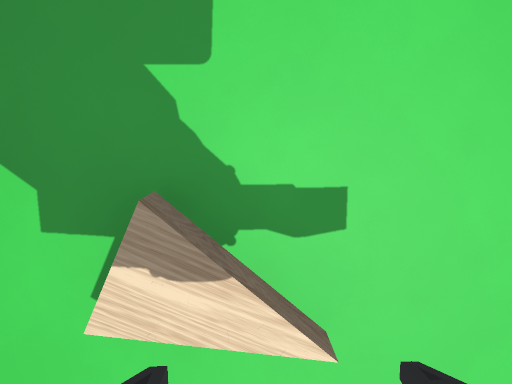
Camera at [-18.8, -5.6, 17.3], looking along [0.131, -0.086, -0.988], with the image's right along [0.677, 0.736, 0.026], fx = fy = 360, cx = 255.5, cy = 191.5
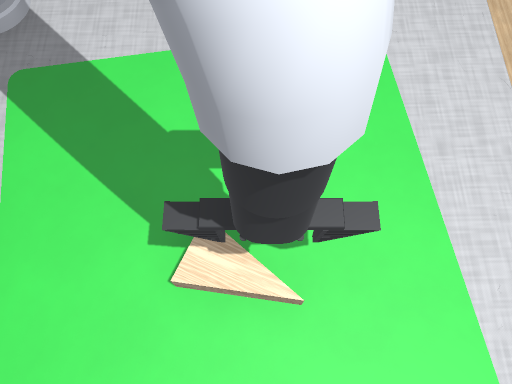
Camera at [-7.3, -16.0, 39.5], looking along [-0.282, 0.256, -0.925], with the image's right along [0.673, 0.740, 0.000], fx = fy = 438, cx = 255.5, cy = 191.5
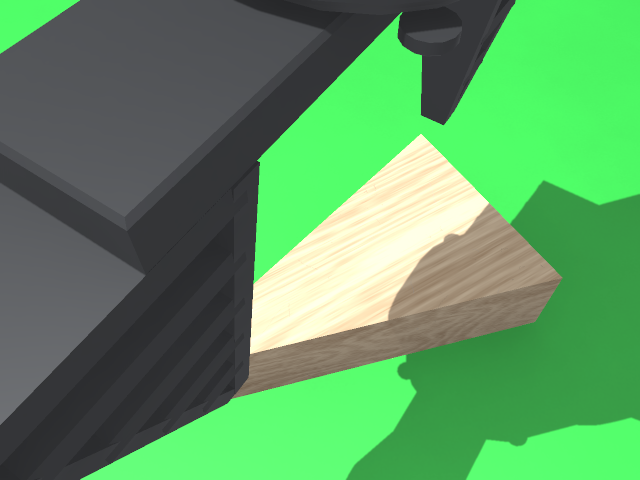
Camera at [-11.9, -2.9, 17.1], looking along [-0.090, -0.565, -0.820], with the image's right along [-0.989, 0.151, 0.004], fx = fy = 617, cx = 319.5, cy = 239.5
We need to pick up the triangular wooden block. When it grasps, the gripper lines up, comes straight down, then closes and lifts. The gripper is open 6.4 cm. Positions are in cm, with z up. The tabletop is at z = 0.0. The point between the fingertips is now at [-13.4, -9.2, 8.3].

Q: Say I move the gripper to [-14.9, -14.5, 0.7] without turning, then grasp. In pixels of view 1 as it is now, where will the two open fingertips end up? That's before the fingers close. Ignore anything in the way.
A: [102, 320] and [233, 318]

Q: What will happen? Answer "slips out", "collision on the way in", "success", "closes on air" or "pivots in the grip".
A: collision on the way in

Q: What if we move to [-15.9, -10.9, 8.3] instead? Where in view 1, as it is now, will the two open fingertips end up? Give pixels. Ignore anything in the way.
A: [54, 350] and [293, 346]

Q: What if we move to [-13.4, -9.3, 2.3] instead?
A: [196, 286] and [342, 284]
